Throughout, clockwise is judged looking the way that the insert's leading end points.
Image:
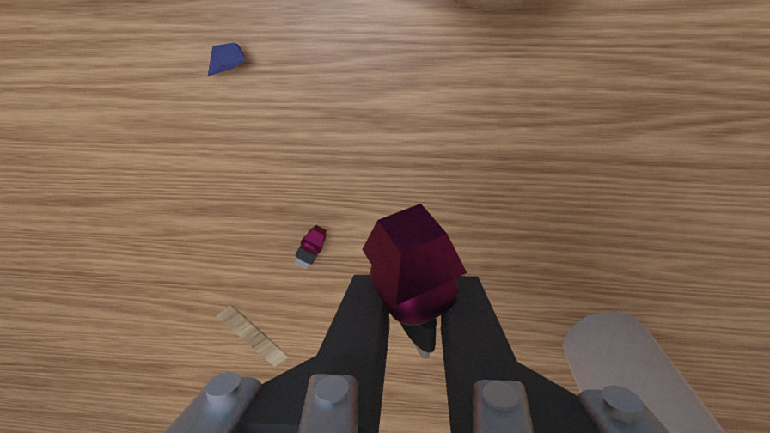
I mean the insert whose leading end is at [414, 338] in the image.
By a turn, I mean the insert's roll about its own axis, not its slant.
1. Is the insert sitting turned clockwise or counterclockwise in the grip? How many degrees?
counterclockwise, 29°

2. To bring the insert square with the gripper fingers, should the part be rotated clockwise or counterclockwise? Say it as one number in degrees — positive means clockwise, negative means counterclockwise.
29
